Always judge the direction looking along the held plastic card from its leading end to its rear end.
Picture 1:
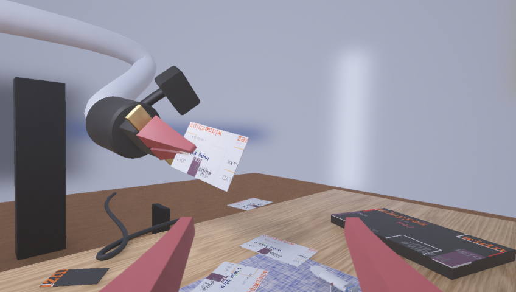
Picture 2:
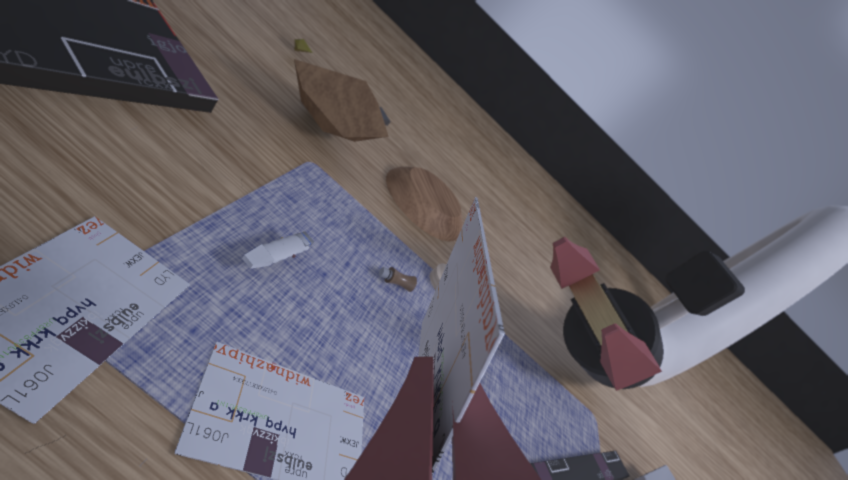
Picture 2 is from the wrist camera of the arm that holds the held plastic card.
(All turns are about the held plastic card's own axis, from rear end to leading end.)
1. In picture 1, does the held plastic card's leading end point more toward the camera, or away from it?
toward

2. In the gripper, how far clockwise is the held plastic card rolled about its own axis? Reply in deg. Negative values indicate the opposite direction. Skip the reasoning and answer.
-21
